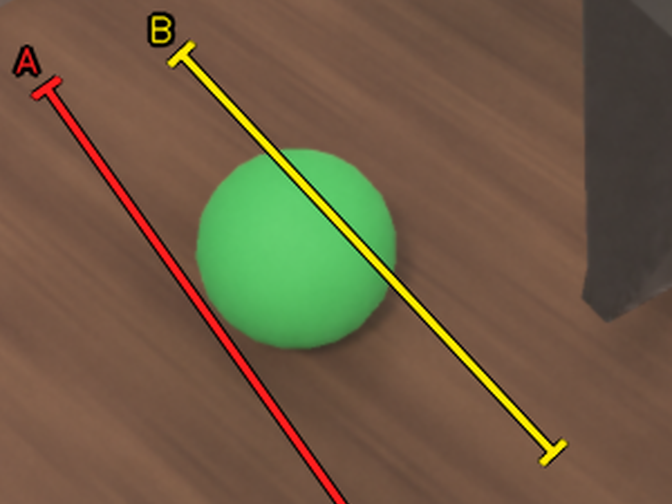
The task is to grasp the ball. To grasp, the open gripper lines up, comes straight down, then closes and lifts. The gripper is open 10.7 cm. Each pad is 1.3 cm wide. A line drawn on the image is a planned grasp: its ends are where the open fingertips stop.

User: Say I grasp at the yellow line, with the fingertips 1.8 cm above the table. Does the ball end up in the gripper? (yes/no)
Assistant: yes
